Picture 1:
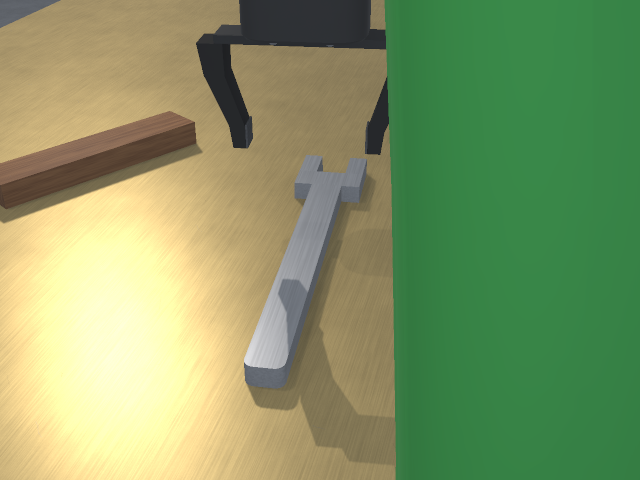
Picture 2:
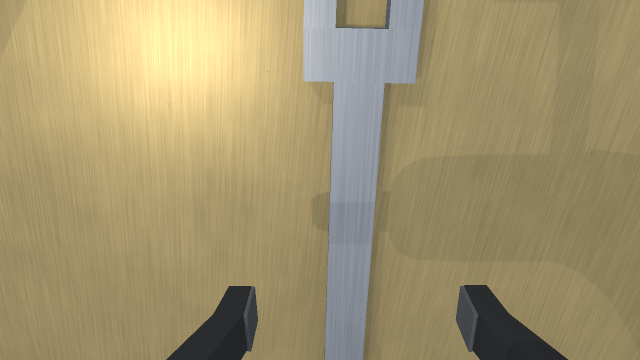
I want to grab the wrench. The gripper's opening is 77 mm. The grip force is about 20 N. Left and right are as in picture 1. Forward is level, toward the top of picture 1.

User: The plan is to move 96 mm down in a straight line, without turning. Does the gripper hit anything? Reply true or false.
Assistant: true
